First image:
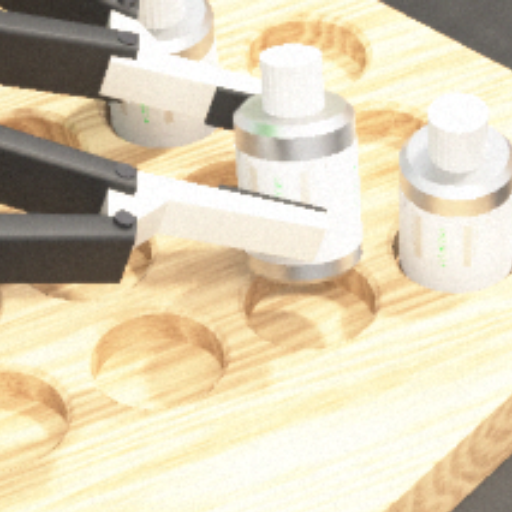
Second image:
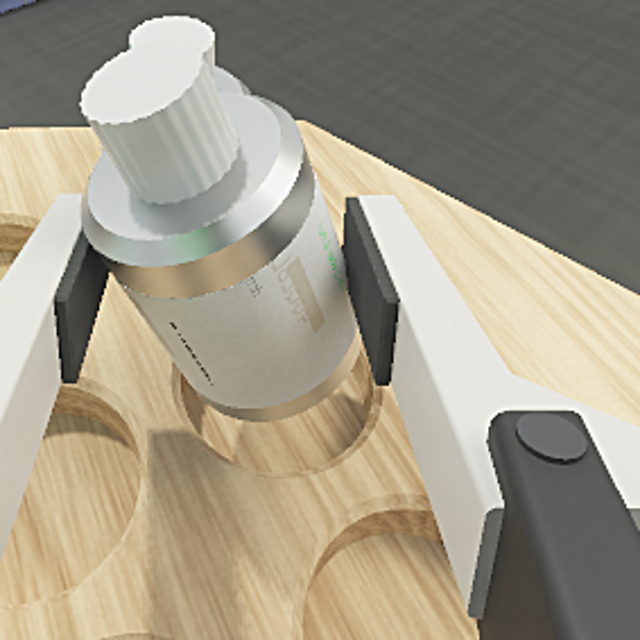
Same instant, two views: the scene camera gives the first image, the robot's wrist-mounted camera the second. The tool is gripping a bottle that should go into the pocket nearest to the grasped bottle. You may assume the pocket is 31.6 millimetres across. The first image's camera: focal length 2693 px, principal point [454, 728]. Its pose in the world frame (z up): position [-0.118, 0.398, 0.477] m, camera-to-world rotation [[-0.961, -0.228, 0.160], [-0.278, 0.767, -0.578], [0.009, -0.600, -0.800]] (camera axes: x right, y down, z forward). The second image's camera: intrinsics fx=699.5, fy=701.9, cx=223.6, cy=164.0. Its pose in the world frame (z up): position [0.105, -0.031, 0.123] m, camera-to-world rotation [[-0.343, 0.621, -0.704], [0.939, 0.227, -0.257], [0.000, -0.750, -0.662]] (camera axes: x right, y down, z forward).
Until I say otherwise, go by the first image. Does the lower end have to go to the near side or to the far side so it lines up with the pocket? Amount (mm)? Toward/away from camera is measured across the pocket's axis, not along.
Near side, 1 mm
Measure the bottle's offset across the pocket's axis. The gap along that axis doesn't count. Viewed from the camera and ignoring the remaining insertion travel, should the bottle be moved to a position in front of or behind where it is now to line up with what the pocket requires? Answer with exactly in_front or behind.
in_front
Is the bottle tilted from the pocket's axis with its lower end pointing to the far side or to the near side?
Near side
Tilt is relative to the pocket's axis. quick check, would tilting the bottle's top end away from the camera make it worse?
yes
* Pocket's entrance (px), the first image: [309, 298]
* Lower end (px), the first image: [303, 262]
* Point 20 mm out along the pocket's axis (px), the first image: [306, 236]
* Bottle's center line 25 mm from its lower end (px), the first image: [297, 163]
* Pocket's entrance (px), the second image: [276, 373]
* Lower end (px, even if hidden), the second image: [274, 339]
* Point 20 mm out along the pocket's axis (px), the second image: [283, 296]
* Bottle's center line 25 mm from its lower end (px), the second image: [220, 234]
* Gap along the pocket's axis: 11 mm
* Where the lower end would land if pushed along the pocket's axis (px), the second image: [271, 378]
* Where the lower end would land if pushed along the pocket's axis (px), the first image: [305, 296]
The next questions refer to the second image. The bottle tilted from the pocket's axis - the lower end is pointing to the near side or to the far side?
Far side
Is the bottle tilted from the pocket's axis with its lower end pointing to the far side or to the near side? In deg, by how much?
Far side, 3°
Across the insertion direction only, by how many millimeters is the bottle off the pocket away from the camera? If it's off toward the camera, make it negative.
-1 mm
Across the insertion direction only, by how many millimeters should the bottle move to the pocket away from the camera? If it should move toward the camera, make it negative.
+1 mm
